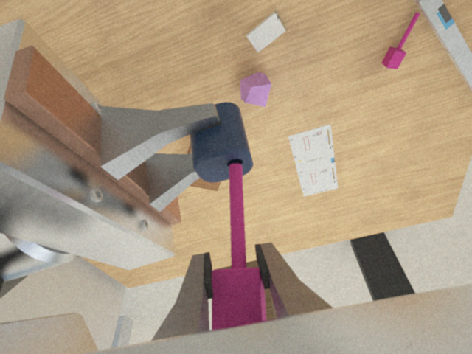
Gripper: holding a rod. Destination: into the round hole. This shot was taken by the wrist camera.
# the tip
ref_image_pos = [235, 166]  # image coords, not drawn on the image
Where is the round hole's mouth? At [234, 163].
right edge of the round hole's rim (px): [242, 161]
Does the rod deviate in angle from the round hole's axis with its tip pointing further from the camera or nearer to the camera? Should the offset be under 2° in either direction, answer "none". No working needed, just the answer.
nearer
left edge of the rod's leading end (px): [228, 167]
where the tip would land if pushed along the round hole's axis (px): [235, 164]
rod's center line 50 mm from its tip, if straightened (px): [263, 305]
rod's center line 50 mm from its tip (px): [240, 308]
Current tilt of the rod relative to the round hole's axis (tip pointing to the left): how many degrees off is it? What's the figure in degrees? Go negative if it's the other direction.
-8
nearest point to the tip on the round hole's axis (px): [235, 164]
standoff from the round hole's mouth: 1 mm
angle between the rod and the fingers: 43°
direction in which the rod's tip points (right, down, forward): [-0.03, -0.91, 0.41]
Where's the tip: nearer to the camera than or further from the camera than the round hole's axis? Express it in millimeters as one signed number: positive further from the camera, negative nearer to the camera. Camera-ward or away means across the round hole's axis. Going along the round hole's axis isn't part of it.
1
